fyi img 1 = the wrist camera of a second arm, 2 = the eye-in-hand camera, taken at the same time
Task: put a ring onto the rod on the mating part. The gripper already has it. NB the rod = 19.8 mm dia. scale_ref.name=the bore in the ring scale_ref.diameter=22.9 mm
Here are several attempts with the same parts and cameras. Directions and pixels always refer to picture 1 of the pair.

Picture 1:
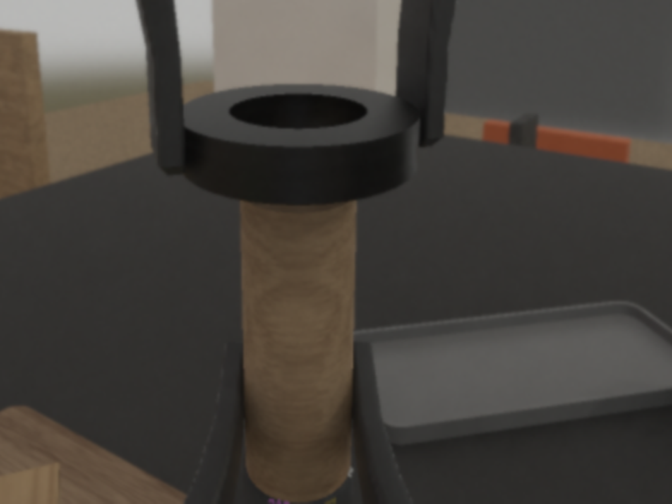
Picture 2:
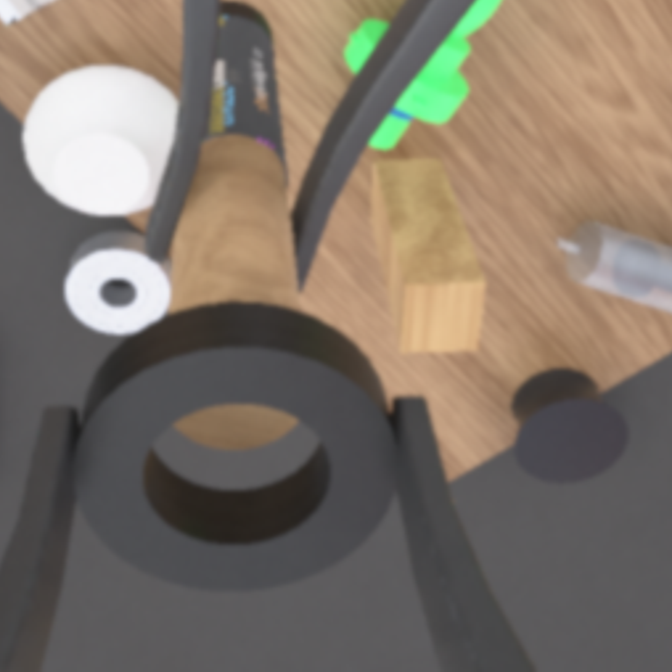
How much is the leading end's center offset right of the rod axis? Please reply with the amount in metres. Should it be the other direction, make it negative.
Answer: 0.000

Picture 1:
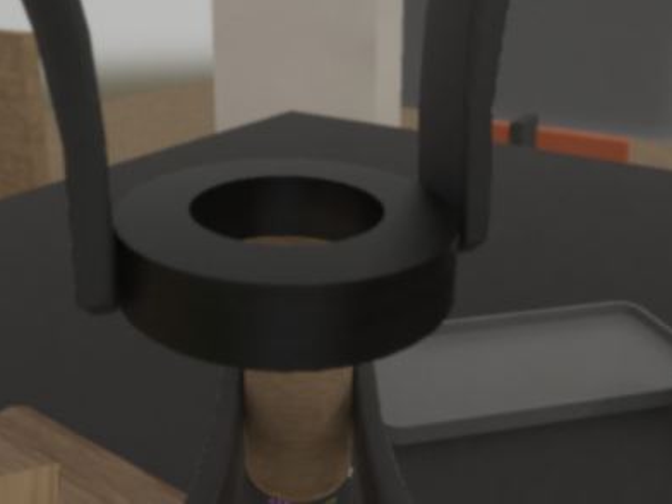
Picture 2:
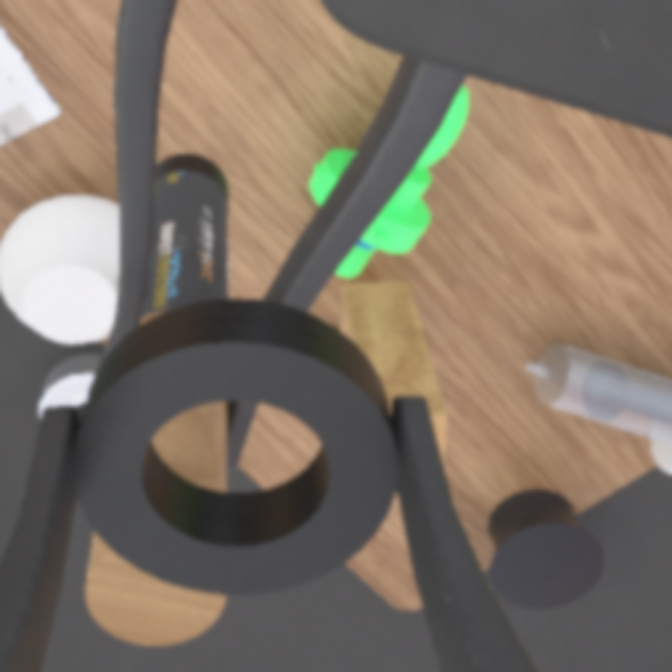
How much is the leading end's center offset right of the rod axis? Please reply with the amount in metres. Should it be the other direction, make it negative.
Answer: -0.002

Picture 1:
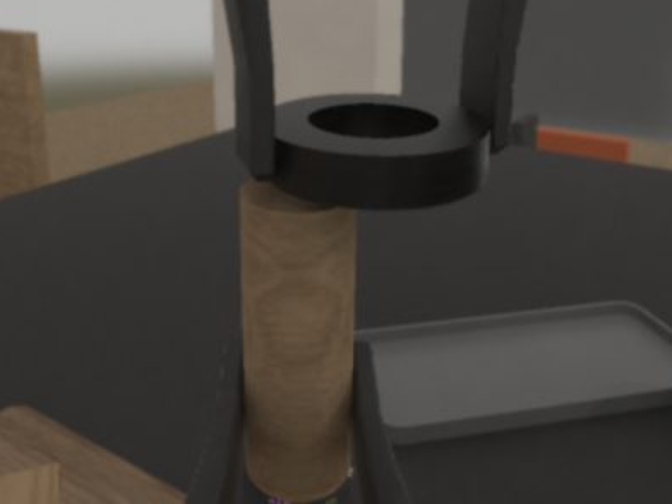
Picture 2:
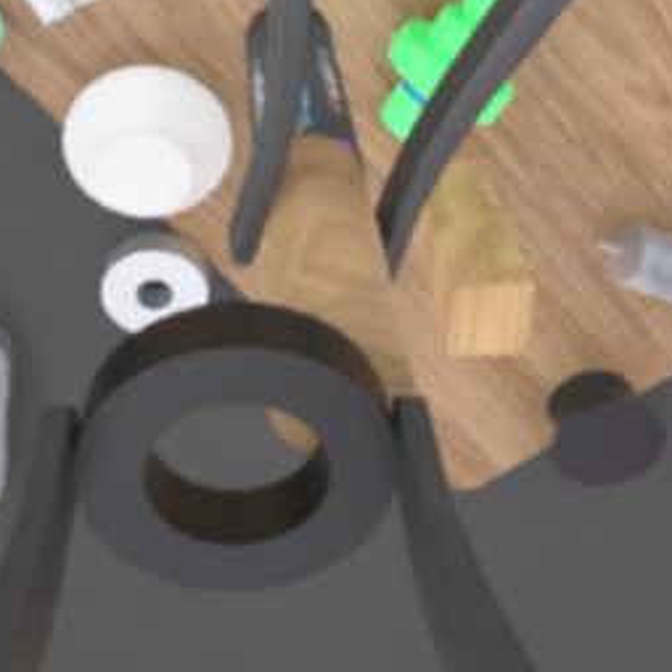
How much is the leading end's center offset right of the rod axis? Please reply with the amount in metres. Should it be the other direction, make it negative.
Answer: 0.013

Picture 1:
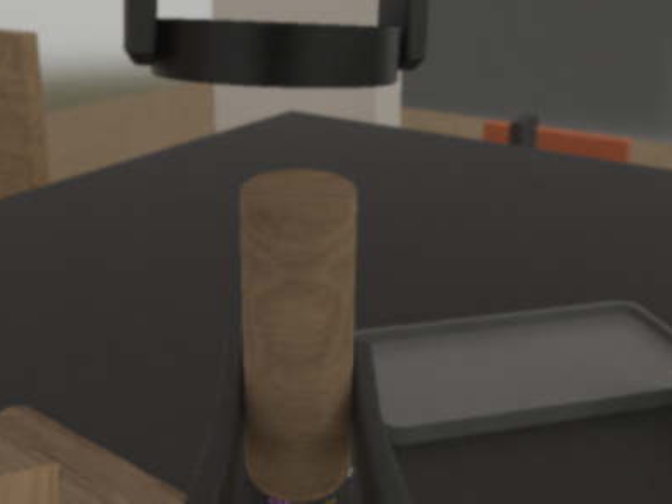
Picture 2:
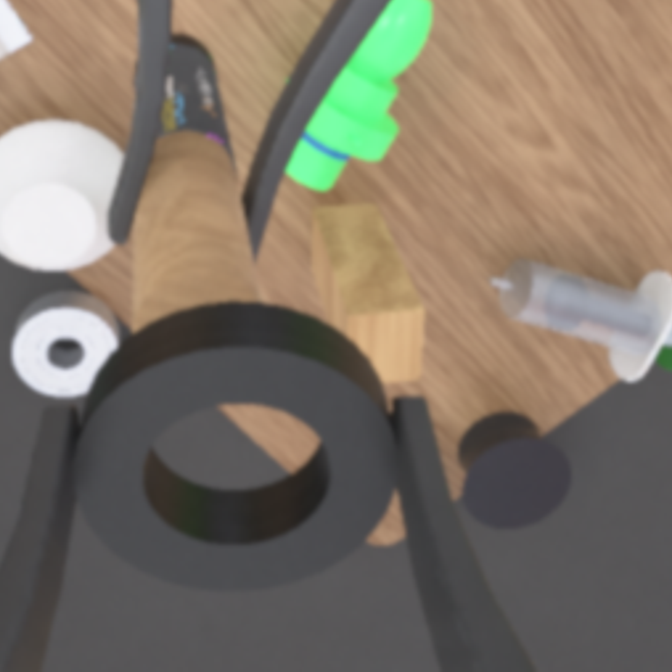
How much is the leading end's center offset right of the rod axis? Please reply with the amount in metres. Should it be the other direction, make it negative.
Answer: -0.004

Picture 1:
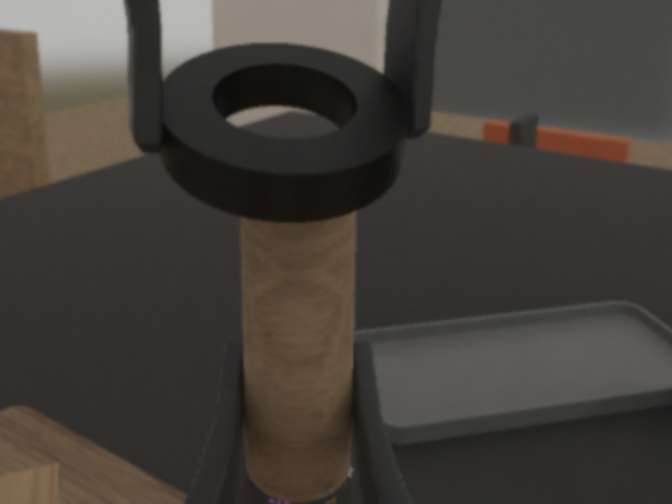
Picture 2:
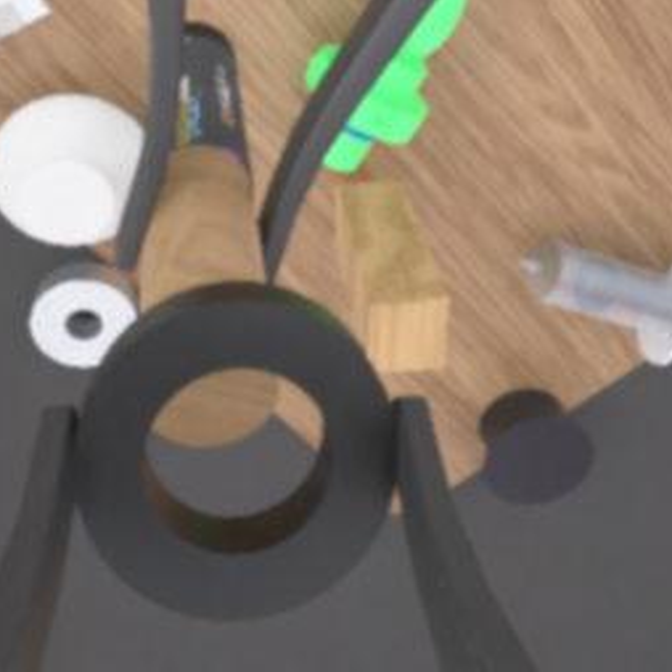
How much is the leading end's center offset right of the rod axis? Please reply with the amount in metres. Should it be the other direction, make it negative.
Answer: -0.003
